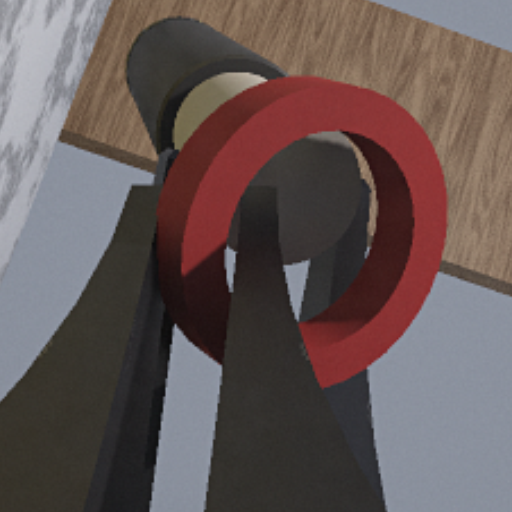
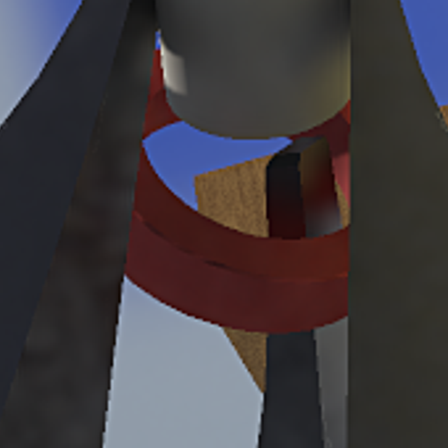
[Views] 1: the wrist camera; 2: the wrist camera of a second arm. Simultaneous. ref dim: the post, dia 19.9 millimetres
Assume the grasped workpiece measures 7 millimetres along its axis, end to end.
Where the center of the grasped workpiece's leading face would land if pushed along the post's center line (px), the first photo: (280, 213)
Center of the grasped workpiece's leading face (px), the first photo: (290, 225)
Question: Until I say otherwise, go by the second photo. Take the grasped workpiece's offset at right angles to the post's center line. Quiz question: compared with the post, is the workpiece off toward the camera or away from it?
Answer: Toward it
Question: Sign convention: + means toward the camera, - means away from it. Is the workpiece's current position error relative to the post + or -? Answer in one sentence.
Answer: The error is +.
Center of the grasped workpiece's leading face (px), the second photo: (260, 148)
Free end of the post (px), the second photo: (261, 81)
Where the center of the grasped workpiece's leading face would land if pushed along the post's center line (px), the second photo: (257, 99)
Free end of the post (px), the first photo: (283, 187)
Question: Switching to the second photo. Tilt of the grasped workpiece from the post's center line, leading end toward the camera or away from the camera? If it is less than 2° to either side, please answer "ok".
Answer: Toward
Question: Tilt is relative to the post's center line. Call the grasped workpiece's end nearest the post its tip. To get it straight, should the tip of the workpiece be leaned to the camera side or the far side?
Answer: Lean it 5° to the far side.
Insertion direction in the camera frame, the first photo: [-0.22, -0.20, 0.95]
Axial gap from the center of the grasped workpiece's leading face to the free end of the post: 0.63 cm
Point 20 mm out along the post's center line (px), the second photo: (271, 227)
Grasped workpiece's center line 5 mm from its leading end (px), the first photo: (313, 236)
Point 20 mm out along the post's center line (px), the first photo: (319, 228)
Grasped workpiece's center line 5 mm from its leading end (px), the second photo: (247, 182)
